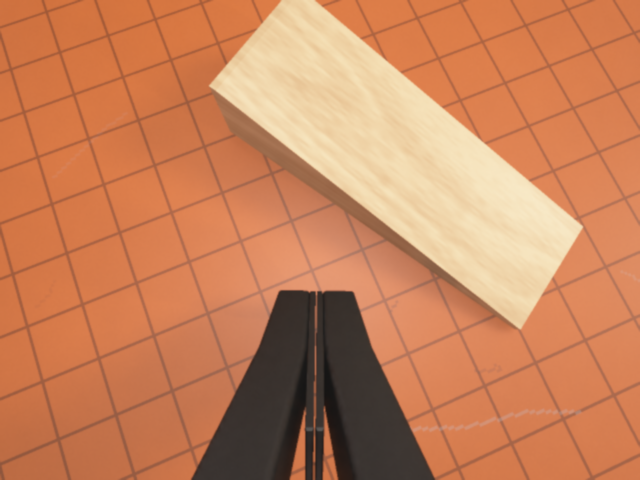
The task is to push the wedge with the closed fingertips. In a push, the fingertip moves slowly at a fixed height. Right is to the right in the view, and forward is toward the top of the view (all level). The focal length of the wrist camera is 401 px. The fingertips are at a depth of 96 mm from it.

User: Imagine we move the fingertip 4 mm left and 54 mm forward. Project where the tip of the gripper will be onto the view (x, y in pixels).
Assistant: (300, 107)

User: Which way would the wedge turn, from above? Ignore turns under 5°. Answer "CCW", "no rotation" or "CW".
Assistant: CW
